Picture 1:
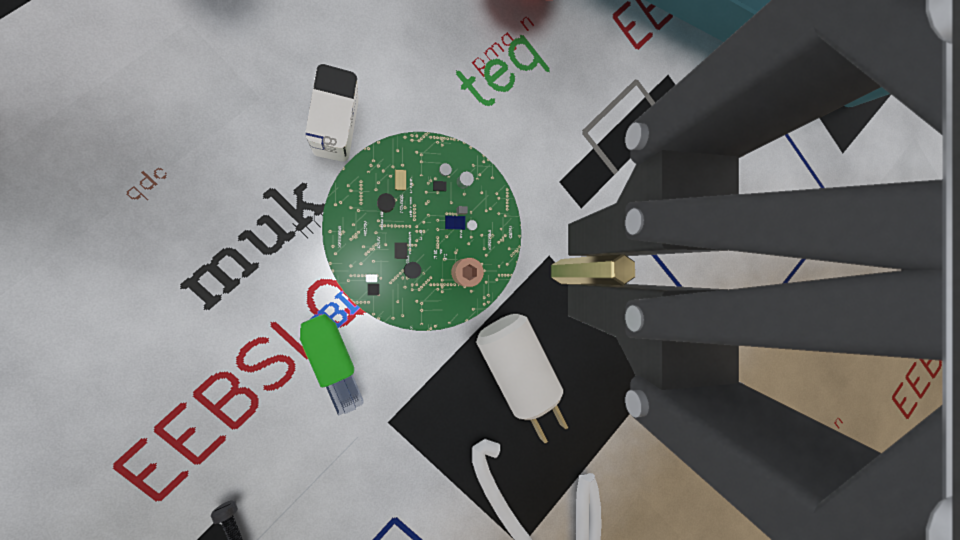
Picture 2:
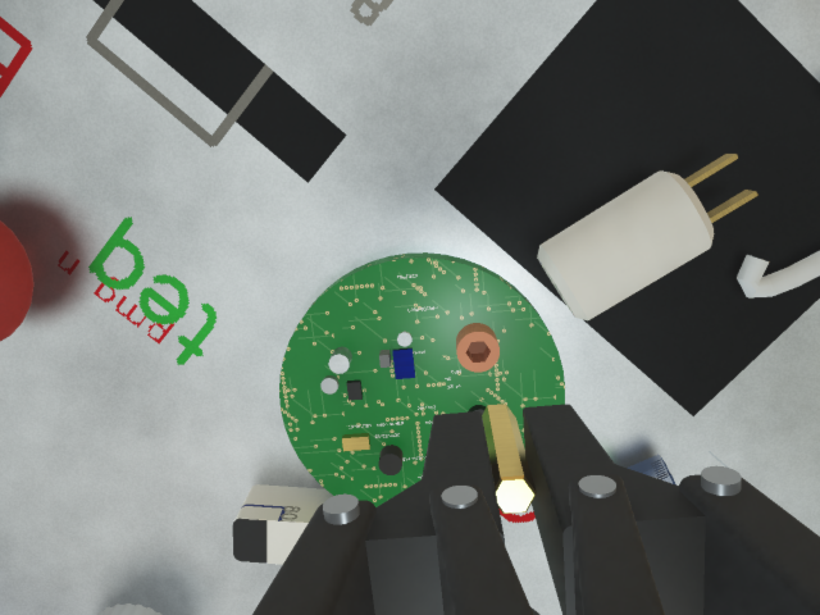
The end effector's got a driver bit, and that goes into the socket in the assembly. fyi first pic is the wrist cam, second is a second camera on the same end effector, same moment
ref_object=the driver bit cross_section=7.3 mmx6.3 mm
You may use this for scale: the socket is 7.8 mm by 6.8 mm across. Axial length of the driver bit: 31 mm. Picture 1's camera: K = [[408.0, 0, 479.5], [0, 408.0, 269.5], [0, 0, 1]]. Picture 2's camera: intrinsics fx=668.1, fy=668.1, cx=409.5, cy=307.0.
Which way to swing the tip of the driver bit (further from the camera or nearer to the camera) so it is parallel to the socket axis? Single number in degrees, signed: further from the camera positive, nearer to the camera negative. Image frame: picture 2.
-1

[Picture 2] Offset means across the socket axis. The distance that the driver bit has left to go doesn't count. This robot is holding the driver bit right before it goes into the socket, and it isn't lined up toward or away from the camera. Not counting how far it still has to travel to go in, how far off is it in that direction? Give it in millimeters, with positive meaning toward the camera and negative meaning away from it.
+9.9 mm

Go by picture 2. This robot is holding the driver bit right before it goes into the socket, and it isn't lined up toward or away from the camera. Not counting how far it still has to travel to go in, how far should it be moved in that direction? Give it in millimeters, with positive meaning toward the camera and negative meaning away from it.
-9.9 mm
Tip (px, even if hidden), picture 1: [560, 271]
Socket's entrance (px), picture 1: [469, 272]
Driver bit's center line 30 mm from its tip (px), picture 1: [622, 269]
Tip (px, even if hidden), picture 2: [497, 418]
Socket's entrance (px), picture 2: [478, 352]
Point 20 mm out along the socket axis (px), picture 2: [483, 374]
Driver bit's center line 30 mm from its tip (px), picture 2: [513, 493]
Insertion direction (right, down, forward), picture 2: [0.03, -0.25, 0.97]
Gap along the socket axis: 72.3 mm
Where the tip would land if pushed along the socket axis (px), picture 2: [475, 321]
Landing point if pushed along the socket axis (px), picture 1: [490, 271]
